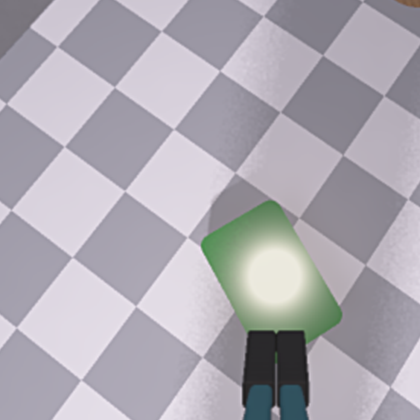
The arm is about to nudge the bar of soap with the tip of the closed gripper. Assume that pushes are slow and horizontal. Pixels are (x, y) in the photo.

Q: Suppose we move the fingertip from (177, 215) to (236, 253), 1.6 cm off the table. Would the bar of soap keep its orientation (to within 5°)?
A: Yes
